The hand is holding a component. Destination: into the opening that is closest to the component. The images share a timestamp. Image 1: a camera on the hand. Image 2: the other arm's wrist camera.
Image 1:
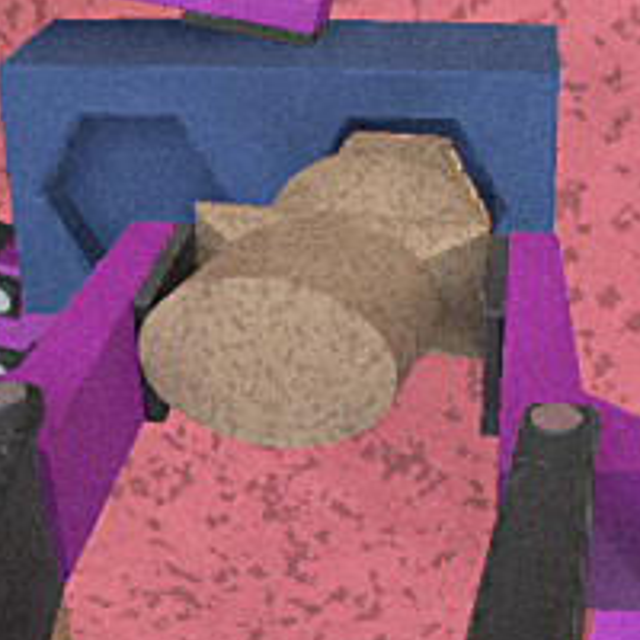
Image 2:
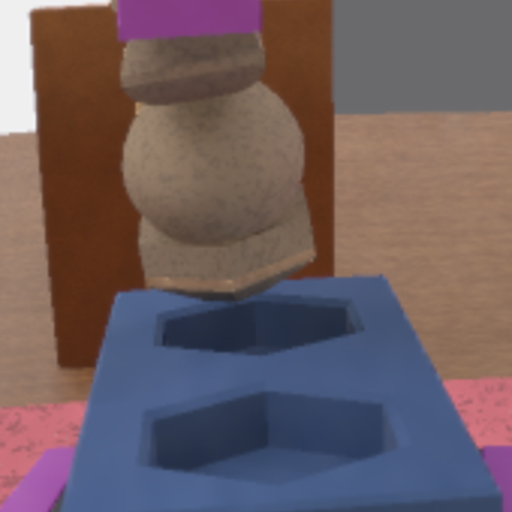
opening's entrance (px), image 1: (401, 206)
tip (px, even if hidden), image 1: (409, 201)
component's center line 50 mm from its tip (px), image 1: (303, 319)
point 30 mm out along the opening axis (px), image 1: (380, 293)
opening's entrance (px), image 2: (257, 321)
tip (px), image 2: (235, 287)
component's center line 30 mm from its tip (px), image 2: (199, 78)
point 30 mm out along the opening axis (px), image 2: (246, 104)
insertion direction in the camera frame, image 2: [0.01, 0.91, 0.41]
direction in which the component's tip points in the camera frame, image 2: [0.09, 0.82, 0.56]
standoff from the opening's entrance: 4.7 mm
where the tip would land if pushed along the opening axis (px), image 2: (237, 319)
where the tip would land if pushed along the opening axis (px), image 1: (411, 189)
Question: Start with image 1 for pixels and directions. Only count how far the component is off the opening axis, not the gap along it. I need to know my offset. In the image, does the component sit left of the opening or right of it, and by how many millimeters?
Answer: Right of it, 1.0 mm
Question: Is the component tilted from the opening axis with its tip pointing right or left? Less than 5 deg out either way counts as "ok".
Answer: right
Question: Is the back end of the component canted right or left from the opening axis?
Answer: left
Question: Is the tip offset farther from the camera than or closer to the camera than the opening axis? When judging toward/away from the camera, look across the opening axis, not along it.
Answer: closer
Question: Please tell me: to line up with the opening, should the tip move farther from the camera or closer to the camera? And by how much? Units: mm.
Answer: farther, 2.9 mm
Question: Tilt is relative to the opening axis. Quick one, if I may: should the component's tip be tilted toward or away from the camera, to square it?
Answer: Toward
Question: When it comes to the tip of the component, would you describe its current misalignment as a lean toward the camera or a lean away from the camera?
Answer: Away
